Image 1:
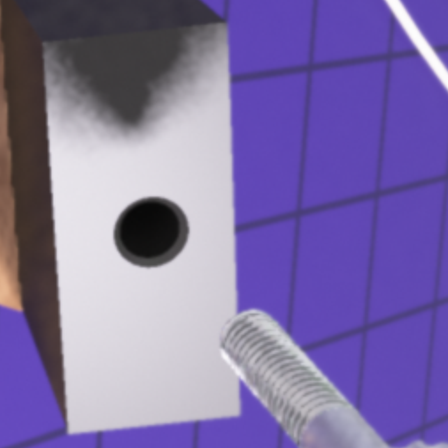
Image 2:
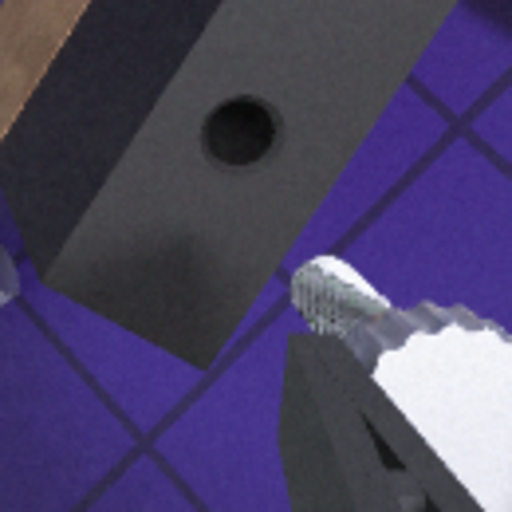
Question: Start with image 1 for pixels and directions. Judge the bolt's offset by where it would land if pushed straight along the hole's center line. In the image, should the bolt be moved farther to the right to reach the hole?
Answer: No
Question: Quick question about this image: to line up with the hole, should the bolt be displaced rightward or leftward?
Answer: It should be displaced leftward.
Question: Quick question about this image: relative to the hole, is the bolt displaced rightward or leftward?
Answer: It's displaced rightward.
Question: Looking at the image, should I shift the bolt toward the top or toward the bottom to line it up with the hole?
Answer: Shift it toward the bottom of the image.
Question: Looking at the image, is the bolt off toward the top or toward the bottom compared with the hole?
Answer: It's off toward the top of the image.
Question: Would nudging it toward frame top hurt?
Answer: Yes
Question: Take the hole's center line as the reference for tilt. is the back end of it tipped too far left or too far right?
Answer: right
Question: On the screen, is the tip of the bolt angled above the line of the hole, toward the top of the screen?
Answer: Yes
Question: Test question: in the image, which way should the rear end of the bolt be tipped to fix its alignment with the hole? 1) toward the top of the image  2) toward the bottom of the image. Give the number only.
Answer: 1
